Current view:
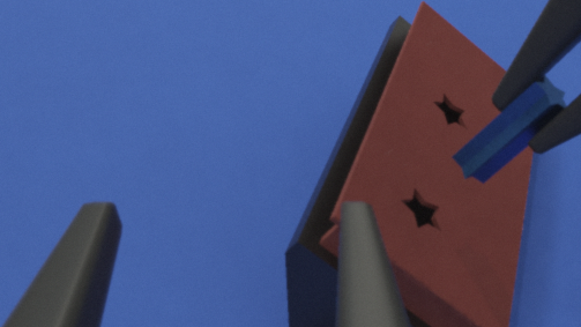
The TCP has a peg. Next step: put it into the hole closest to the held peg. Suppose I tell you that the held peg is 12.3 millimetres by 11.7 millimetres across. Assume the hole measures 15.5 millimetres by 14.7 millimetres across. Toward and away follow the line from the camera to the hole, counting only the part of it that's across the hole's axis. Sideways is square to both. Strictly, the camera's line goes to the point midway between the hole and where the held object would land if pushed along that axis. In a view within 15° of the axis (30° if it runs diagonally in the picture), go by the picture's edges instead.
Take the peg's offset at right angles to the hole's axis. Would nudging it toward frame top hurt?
Yes

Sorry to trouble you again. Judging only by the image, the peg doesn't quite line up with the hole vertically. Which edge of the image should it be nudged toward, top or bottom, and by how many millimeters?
Bottom, 1 mm

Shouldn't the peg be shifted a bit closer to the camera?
Yes

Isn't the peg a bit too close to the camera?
No

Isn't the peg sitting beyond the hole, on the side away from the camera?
Yes
